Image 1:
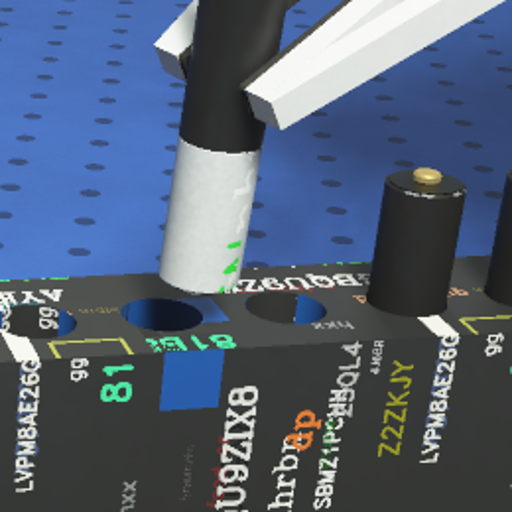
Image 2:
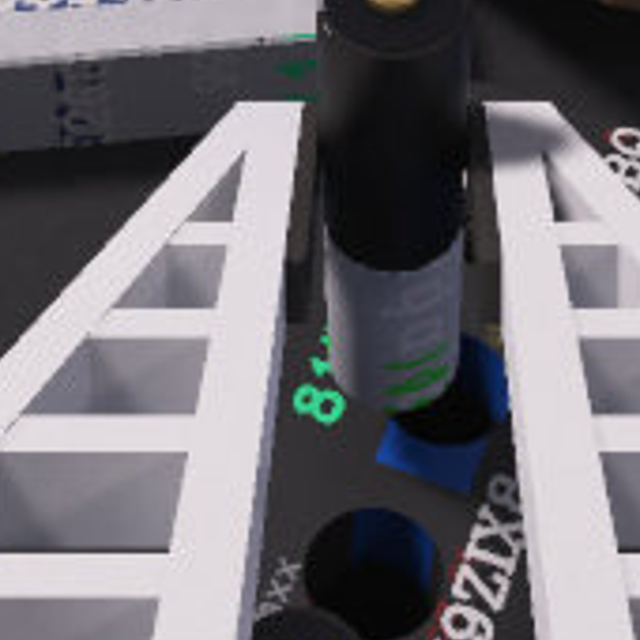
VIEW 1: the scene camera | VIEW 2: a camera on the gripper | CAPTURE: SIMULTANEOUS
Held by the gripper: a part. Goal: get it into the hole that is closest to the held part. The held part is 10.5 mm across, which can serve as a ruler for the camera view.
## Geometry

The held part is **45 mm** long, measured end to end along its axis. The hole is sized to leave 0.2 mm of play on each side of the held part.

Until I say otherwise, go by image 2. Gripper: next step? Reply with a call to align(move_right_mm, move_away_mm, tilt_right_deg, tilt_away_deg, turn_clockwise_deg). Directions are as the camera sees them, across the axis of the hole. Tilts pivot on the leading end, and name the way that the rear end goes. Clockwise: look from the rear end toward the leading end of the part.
align(4.5, 2.1, 3, 1, 0)
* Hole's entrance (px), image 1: (161, 314)
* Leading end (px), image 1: (198, 278)
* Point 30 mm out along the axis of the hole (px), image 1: (182, 97)
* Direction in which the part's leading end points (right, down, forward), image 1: [-0.06, 0.87, 0.49]
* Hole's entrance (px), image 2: (445, 386)
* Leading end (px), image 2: (393, 355)
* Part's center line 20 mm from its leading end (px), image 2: (393, 207)
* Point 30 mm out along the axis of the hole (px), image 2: (475, 163)
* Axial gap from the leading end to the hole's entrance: 6.8 mm
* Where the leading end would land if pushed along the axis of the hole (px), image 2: (388, 401)
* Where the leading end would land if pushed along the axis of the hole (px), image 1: (193, 325)
